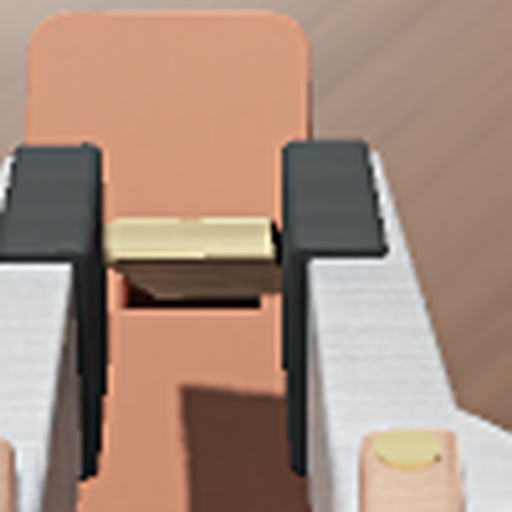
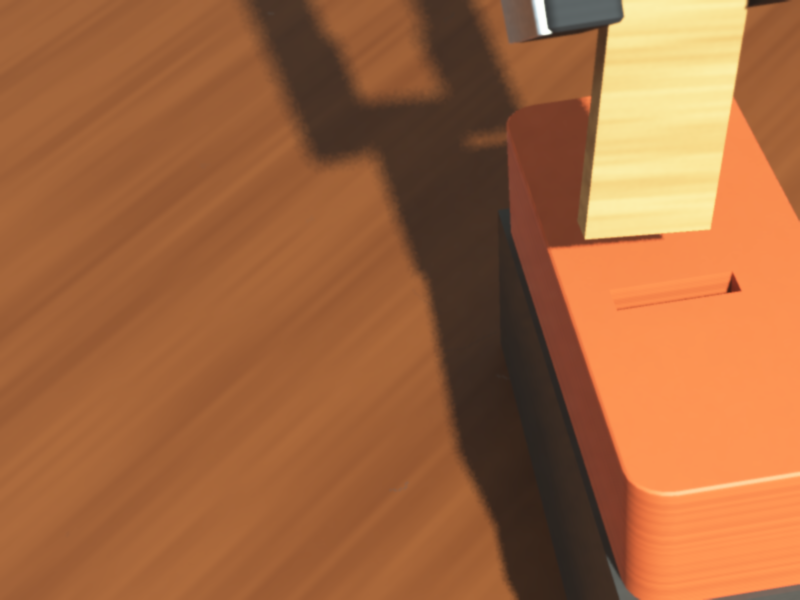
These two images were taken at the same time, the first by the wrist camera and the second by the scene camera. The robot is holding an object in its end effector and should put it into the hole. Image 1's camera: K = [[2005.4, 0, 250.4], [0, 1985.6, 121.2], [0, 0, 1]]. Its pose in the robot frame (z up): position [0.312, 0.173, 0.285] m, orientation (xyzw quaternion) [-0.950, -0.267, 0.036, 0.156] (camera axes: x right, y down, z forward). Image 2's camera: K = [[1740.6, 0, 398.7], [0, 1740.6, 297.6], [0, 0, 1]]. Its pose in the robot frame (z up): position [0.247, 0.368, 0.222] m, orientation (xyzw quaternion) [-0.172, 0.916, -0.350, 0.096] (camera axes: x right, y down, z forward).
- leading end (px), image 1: x=229, y=279
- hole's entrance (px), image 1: x=191, y=292
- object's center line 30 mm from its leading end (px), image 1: x=198, y=250
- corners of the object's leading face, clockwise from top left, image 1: x=157, y=265, x=300, y=261, x=300, y=294, x=158, y=298
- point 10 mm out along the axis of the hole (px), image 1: x=189, y=282
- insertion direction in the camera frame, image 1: [-0.01, 0.20, 0.98]
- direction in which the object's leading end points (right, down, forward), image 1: [0.09, 0.17, 0.98]
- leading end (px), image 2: x=643, y=226
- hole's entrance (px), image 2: x=675, y=290
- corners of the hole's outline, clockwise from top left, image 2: x=609, y=290, x=732, y=271, x=741, y=291, x=617, y=310
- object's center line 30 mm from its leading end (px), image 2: x=673, y=11
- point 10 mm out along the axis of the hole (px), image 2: x=677, y=229
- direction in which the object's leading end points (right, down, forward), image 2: [-0.02, 0.78, 0.62]
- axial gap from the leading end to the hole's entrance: 11.4 mm
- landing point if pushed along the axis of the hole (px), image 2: x=642, y=296
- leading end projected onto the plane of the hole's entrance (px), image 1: x=228, y=291
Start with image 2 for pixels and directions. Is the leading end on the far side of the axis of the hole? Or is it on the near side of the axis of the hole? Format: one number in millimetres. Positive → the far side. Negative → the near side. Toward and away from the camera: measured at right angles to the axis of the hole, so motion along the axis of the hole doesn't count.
-1.4
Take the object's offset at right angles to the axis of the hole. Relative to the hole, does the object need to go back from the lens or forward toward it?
Back from the lens, 1.4 mm.
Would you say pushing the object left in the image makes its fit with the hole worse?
Yes
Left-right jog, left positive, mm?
-4.2 mm
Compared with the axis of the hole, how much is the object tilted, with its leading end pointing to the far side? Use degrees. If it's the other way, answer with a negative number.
-3
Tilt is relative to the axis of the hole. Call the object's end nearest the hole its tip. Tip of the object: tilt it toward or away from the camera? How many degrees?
Away, 3°
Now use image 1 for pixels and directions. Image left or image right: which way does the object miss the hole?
Image right
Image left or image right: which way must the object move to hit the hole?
Image left
